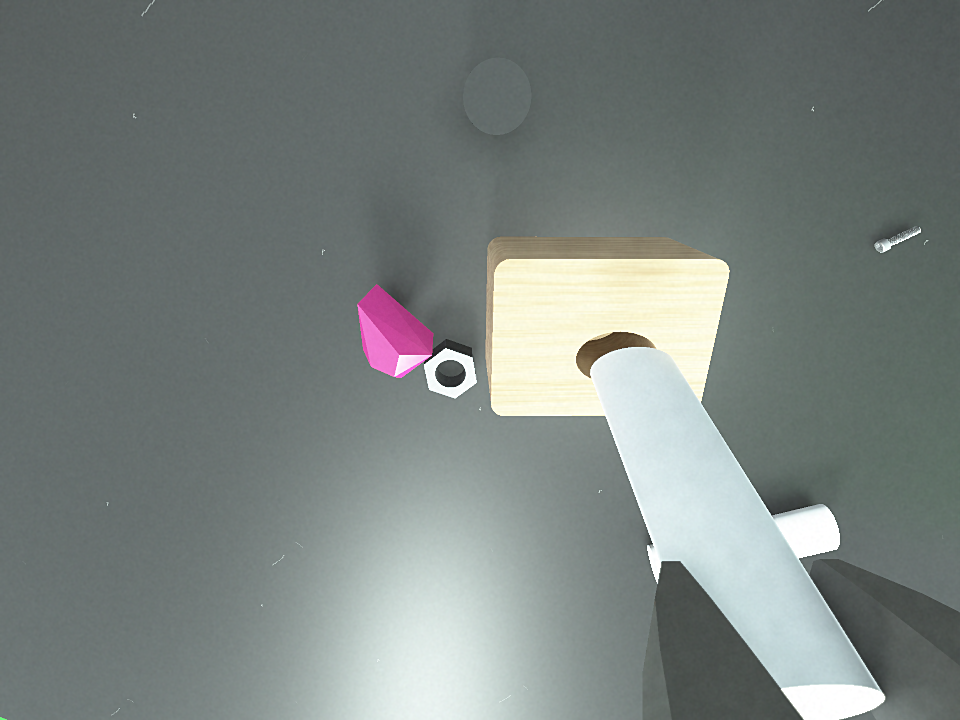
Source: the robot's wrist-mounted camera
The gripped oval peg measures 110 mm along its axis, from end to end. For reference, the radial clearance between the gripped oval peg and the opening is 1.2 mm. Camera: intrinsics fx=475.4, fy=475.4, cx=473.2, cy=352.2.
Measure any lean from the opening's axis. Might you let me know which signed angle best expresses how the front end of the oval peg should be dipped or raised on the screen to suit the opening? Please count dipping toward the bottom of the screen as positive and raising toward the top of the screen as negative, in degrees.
+12°
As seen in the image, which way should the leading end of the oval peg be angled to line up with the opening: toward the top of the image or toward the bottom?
bottom
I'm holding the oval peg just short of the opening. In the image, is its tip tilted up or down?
Up
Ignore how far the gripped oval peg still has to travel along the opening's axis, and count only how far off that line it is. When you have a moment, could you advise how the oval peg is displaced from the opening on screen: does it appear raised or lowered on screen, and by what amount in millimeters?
Raised, 4.2 mm
